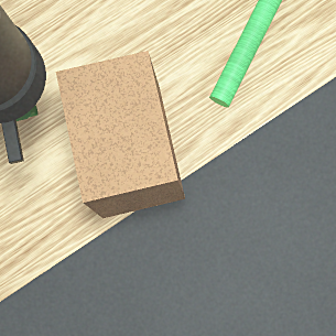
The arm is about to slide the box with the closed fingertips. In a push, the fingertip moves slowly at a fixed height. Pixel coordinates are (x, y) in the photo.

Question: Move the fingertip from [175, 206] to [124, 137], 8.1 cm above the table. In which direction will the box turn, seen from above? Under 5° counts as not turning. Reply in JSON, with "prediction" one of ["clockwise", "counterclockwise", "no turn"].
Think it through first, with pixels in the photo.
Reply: In the photo, it goes mostly up.
The center of mass is at [124, 139]. Projected to the push's height, it's at [117, 127].
The push's line passes through the center of mass.
Pushing up, through the center of mass, slides it with almost no turn.
Answer: {"prediction": "no turn"}
